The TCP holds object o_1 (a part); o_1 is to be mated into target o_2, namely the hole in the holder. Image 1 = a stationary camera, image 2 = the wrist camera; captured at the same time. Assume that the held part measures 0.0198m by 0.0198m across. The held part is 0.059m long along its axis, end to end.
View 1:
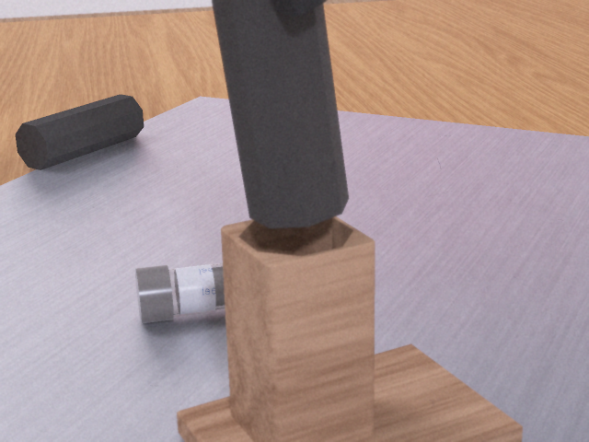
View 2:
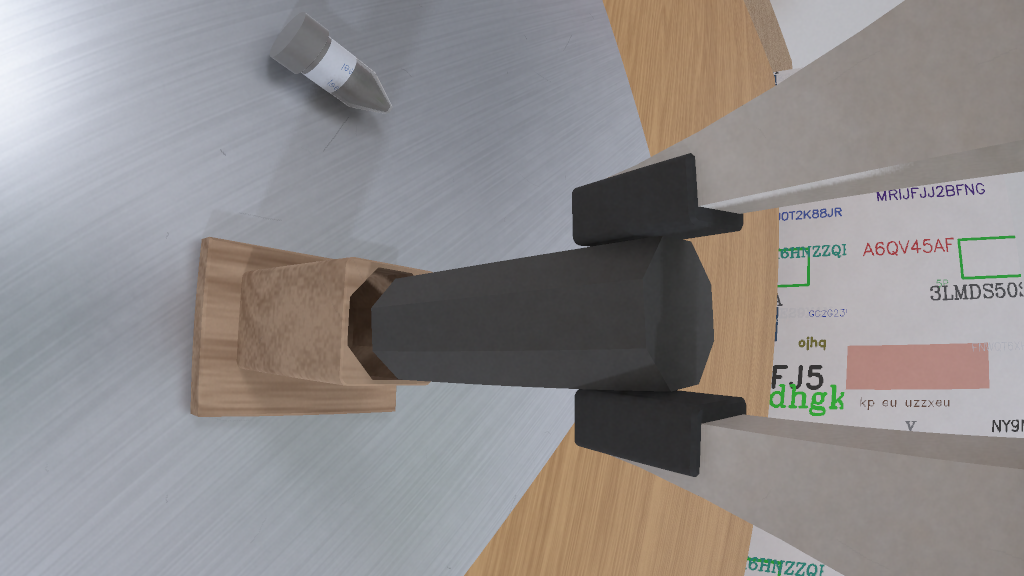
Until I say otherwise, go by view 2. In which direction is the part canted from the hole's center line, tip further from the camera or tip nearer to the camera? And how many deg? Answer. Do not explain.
further, 6.6 degrees

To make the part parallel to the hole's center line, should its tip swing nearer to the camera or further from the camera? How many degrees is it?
nearer, 6.6 degrees

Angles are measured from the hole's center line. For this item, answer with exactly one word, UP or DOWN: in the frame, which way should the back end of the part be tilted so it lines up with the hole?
DOWN

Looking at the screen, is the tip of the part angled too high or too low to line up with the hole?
Too low

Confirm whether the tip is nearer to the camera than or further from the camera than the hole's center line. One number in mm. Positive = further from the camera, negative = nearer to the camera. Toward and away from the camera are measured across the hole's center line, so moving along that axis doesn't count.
0.5

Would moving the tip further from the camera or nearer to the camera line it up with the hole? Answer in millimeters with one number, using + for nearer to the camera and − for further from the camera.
0.5

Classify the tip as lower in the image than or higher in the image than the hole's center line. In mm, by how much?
lower, 0.7 mm

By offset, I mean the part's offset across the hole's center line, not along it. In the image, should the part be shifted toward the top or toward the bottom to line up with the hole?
Toward the top

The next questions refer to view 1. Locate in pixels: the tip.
(299, 208)

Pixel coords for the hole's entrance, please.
(296, 233)

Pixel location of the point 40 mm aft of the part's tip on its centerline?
(270, 19)

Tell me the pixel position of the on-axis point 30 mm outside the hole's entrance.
(292, 95)

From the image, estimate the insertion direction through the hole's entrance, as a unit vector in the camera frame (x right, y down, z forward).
[0.02, 0.93, 0.36]

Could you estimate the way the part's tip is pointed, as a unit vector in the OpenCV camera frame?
[0.14, 0.91, 0.38]

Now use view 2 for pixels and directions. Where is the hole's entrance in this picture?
(392, 324)

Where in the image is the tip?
(413, 328)

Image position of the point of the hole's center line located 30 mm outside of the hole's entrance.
(507, 325)

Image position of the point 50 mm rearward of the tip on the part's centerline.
(627, 316)

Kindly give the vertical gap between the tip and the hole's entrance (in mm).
5.9 mm

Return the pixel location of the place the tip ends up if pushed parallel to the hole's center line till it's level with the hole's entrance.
(394, 328)

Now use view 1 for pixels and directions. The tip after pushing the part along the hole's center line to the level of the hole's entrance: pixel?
(300, 234)

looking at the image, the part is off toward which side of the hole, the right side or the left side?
the right side
